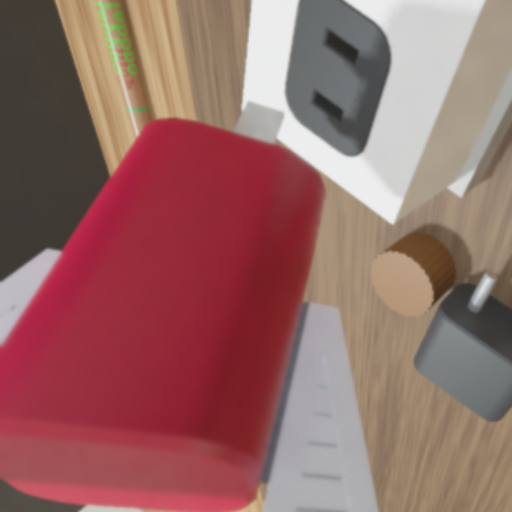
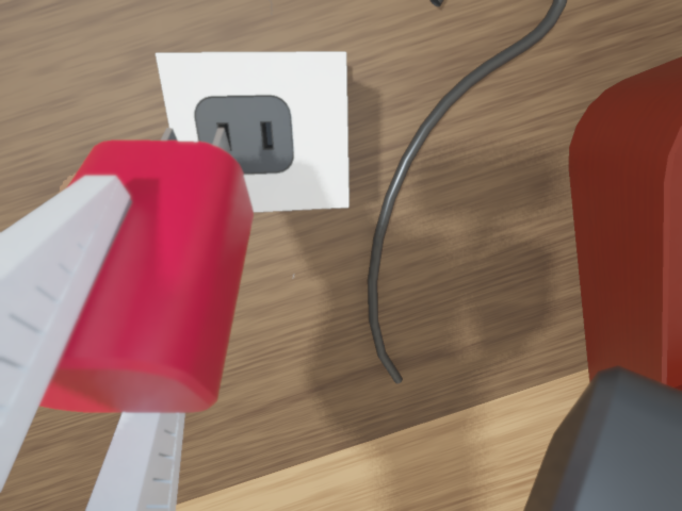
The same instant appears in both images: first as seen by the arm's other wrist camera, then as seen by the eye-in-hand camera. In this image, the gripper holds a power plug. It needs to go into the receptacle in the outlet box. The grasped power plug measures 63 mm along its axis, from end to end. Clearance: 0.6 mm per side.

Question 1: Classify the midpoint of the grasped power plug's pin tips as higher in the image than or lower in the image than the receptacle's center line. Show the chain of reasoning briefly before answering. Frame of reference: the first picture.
Leading end at (265, 136), receptacle at (333, 78)
Gap along the axis ≈ 16.0 mm
Pushed straight in, it lands at (321, 118)
Its miss has a component of 35.8 px toward the bottom of the picture
Scale that way ≈ 5.32 px/mm
Offset = 35.8 / 5.32 = 6.7 mm
Answer: Lower
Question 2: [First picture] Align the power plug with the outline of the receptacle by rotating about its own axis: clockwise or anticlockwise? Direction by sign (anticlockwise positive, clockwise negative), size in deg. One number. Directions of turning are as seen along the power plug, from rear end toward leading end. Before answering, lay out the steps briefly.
Across its leading end, its midline runs from (247, 131) to (282, 141)
Matched to the receptacle, that would run from (247, 131) to (282, 141)
So it's rolled about 0°
Answer: 0
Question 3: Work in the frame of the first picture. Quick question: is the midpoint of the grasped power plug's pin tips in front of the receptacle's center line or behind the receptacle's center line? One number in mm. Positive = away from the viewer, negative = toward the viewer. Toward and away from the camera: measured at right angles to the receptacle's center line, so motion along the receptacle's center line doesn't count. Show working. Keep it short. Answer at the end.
Leading end at (265, 136), receptacle at (333, 78)
Gap along the axis ≈ 16.0 mm
Pushed straight in, it lands at (321, 118)
Its miss has a component of 24.3 px away from the viewer
Scale that way ≈ 3.52 px/mm
Offset = 24.3 / 3.52 = 6.9 mm
Answer: 6.9
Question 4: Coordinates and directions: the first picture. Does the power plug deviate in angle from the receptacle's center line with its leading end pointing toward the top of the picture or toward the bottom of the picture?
Up
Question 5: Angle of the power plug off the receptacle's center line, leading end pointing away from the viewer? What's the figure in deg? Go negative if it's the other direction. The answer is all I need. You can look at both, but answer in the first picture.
21
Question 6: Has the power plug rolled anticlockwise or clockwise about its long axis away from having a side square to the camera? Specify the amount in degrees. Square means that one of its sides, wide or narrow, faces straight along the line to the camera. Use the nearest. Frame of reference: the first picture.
Anticlockwise, 13°
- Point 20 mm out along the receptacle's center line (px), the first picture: (256, 95)
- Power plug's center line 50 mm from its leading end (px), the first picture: (171, 374)
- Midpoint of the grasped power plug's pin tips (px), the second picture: (199, 137)
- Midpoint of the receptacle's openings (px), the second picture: (245, 136)
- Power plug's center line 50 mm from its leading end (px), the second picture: (131, 314)
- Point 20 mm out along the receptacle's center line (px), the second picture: (236, 139)
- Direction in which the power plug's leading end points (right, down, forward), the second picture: [0.00, -0.81, 0.58]
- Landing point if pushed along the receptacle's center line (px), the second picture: (212, 135)
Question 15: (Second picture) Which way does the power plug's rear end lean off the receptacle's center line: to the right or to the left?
Left
